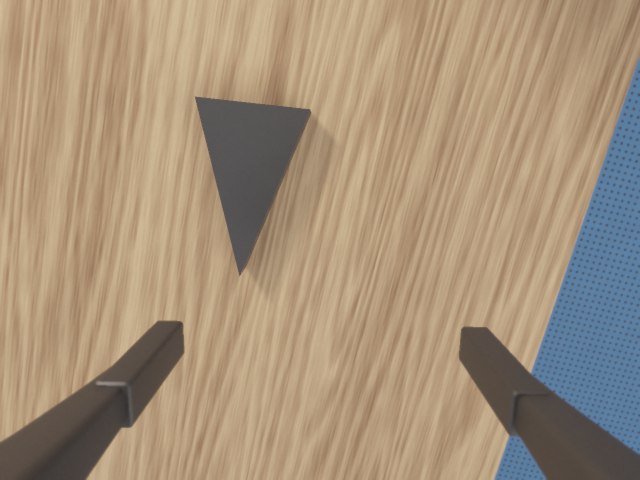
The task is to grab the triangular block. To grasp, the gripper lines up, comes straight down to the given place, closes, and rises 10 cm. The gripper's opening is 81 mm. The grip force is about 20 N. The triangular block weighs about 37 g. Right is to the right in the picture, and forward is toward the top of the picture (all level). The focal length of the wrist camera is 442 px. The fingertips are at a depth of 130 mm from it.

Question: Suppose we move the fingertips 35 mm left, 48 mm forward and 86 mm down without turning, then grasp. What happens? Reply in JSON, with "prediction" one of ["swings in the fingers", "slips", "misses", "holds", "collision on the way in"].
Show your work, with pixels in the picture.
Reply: Open fingertips: [162, 165] and [335, 168]
Their height above the table: 24 mm
Way in: clear.
Between the pads: nothing. They close 6 mm short of it.
Answer: {"prediction": "misses"}
